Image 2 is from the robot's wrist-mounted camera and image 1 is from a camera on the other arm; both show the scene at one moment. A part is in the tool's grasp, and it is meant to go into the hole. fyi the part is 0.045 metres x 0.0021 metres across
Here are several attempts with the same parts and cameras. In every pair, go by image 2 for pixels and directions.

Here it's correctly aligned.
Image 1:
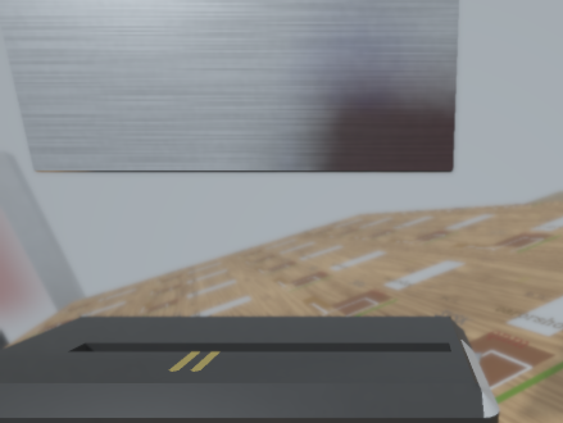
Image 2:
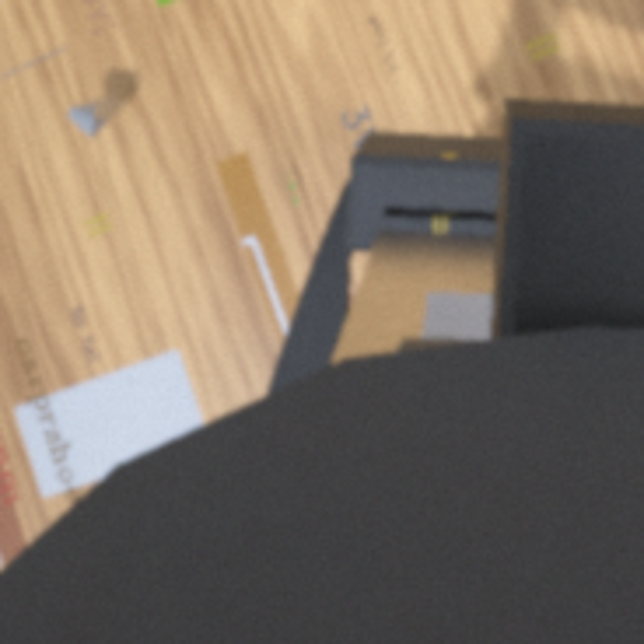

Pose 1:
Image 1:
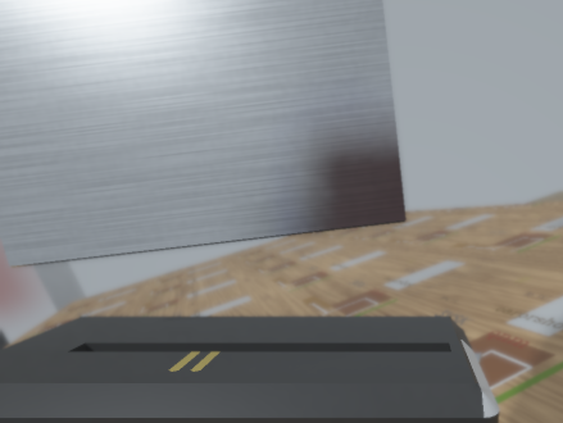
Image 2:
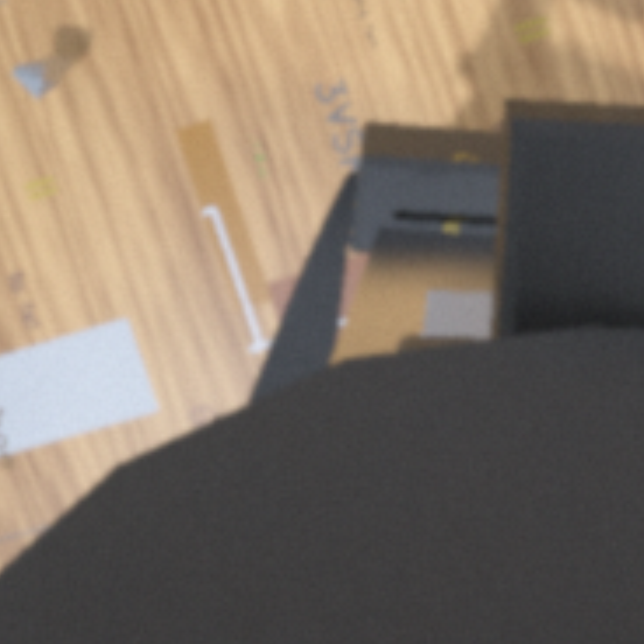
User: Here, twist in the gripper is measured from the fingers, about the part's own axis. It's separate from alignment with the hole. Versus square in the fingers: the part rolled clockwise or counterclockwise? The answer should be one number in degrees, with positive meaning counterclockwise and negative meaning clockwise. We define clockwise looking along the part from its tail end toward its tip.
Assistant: -2
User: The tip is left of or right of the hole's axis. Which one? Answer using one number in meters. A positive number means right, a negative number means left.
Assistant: -0.0045
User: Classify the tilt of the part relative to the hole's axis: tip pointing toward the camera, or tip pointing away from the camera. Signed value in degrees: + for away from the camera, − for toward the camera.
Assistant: 6
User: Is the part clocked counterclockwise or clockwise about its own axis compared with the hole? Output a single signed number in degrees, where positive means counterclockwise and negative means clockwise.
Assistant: 1
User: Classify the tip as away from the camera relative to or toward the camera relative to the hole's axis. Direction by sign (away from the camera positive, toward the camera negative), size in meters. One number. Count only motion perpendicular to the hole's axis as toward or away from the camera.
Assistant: -0.0018
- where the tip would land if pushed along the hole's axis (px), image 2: (457, 219)

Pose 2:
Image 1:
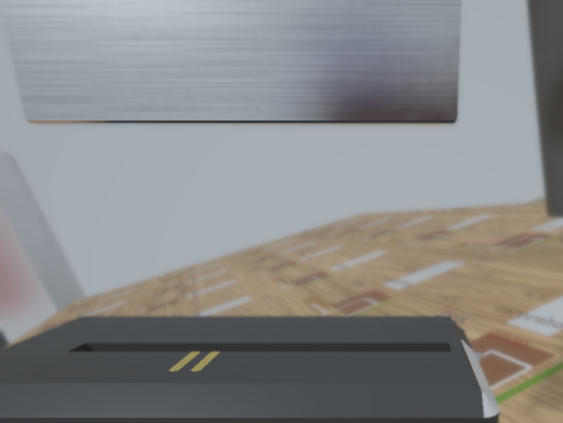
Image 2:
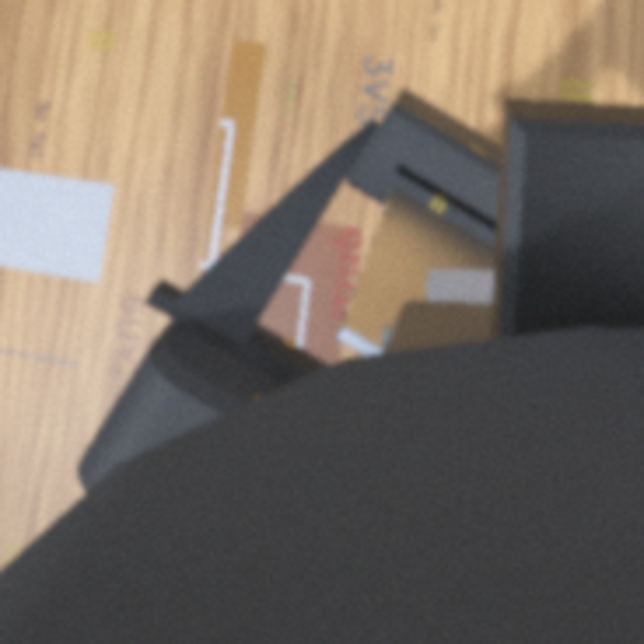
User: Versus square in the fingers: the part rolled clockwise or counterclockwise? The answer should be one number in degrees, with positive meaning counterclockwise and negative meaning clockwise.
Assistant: -28
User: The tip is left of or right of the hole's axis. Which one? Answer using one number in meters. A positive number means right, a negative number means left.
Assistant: 0.0003
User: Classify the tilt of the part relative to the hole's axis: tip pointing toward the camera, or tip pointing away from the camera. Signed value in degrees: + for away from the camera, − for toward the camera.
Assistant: 0
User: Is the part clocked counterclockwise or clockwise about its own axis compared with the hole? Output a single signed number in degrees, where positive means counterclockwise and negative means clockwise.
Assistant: 0
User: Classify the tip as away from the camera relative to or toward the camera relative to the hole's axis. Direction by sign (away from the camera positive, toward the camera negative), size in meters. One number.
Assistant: 0.0000
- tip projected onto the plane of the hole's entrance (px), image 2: (462, 206)

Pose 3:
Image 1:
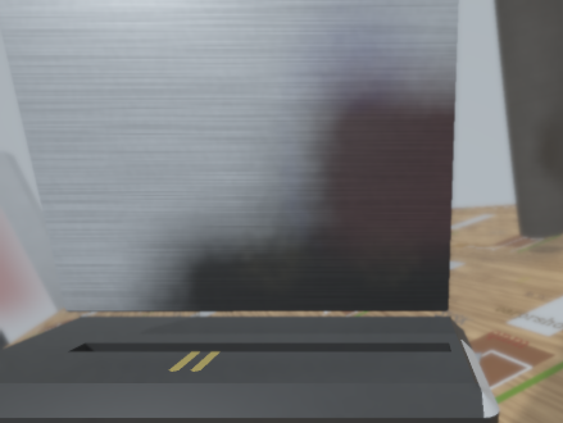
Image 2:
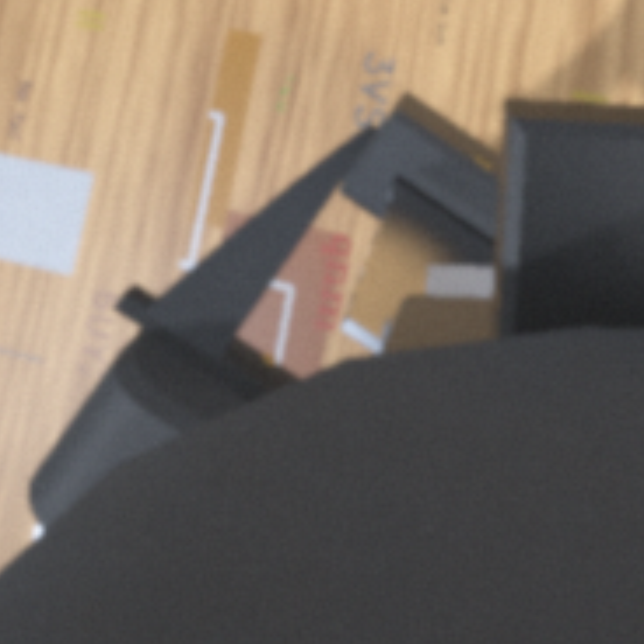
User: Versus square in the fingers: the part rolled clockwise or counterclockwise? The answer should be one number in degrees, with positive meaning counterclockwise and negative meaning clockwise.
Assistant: -31
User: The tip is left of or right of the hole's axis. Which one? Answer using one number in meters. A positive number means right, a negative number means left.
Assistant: 0.0000
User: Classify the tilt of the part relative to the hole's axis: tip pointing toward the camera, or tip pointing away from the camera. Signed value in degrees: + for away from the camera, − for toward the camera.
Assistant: 0
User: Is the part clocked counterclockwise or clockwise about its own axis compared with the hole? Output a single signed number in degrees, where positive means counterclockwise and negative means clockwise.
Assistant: 0
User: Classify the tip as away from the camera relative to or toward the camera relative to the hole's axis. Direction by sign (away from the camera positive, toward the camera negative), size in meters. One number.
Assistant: 0.0000
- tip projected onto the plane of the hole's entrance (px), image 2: (463, 225)

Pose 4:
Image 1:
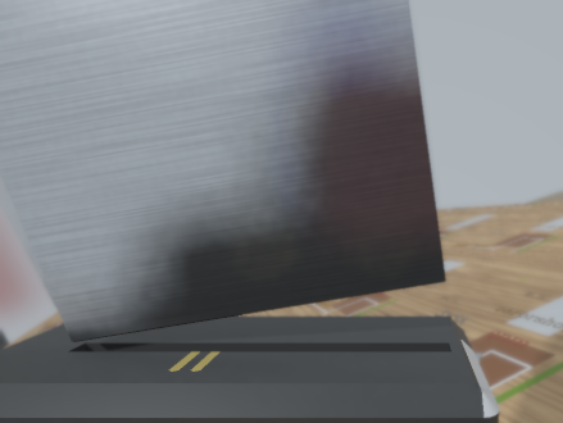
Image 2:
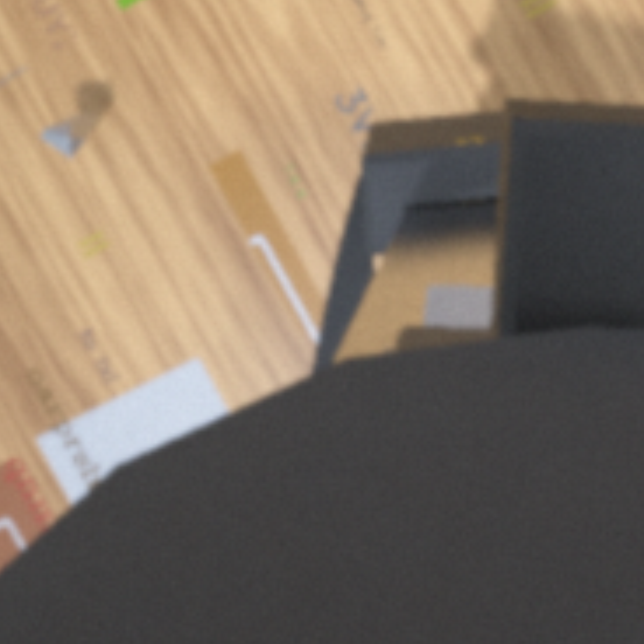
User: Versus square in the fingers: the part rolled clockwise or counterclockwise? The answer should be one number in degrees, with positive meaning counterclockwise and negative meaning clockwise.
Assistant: 7
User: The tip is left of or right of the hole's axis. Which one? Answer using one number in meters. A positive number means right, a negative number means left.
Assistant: -0.0001
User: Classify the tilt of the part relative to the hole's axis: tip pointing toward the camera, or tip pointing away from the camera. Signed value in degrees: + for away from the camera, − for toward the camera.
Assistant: 0
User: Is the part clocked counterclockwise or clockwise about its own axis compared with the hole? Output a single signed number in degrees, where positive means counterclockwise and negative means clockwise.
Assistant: 1
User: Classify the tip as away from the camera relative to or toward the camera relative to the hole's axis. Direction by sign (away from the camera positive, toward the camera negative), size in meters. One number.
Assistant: 0.0002
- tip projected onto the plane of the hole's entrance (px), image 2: (487, 202)

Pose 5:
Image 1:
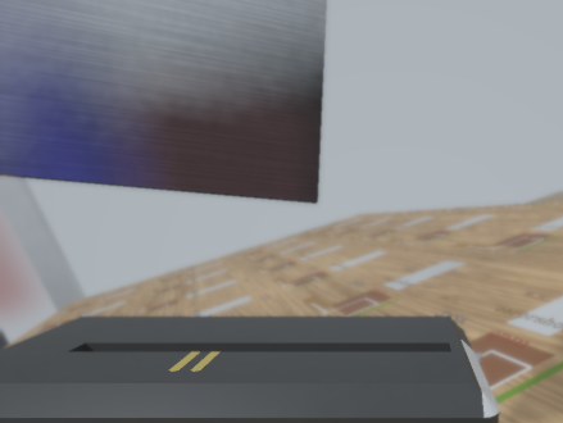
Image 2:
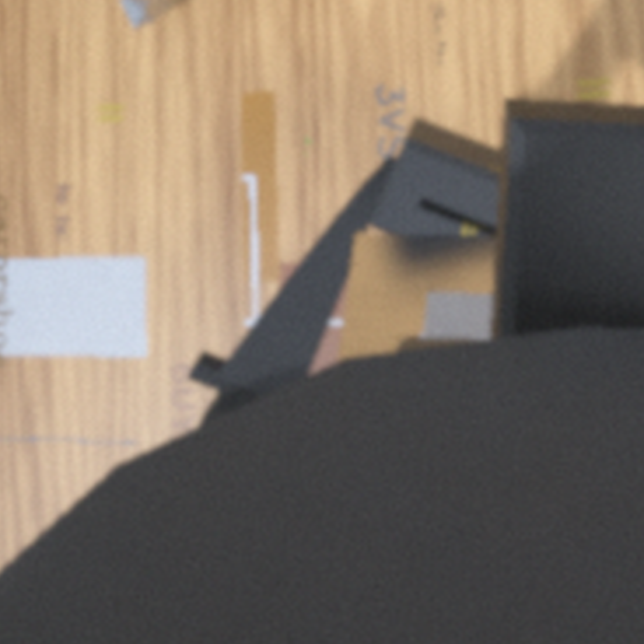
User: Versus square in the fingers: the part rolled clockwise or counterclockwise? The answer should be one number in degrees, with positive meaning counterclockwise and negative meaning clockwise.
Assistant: 0
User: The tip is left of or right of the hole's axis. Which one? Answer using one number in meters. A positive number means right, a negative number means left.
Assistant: -0.0144
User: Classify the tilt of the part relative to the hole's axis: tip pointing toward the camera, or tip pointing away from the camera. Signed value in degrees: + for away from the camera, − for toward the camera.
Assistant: 0
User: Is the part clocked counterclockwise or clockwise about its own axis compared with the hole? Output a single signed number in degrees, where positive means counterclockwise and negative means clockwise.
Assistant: 19
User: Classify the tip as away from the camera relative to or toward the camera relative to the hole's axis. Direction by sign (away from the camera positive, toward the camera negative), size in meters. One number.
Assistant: -0.0036
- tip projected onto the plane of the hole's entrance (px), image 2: (443, 218)
